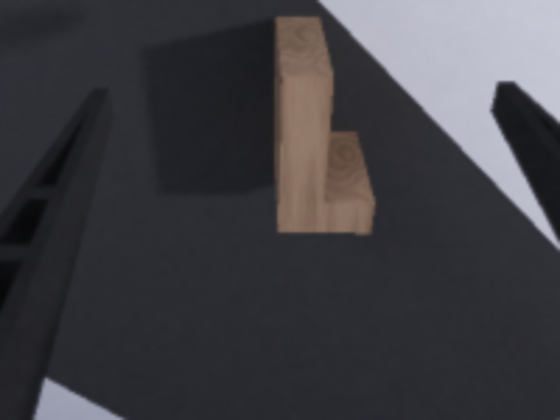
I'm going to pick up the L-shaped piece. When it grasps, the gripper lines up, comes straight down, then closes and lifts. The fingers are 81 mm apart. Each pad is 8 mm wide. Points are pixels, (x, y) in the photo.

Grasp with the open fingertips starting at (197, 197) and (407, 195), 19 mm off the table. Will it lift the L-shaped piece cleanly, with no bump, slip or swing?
Yes
